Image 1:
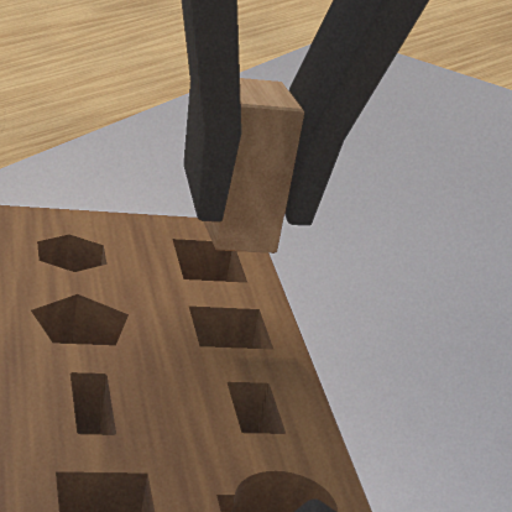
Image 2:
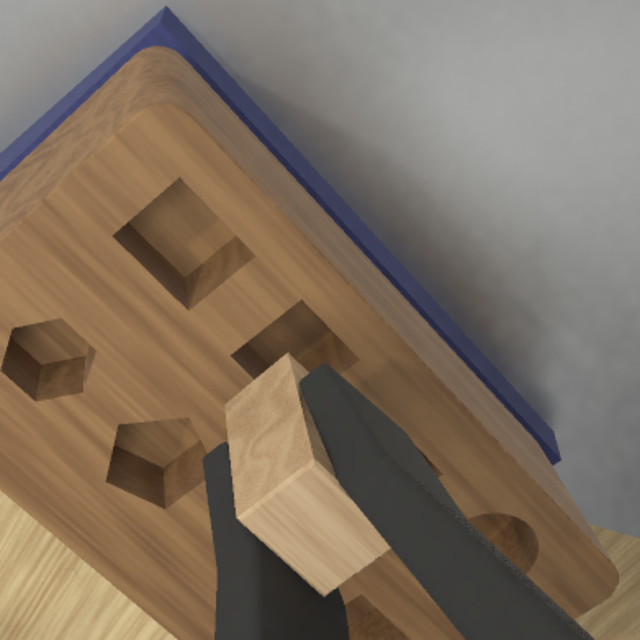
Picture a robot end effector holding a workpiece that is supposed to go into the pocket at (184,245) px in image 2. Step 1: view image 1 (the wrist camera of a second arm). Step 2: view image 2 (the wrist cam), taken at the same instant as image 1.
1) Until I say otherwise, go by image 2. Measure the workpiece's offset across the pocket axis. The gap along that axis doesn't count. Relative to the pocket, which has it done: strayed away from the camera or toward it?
away
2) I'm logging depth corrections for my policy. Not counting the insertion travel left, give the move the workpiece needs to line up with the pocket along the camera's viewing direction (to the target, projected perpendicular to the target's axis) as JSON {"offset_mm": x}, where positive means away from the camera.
{"offset_mm": -22.0}
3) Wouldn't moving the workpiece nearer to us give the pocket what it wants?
Yes
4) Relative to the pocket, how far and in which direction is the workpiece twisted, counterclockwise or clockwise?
It's twisted 2° counterclockwise.
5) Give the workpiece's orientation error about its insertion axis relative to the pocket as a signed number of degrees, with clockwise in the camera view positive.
-2°
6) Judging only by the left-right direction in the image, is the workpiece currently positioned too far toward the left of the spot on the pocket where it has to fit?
No
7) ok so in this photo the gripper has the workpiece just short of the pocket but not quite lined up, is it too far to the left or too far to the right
too far to the right
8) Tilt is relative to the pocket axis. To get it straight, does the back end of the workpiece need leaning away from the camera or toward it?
Away from the camera
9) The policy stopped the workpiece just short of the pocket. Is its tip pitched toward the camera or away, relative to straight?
Its tip is pitched away from the camera.
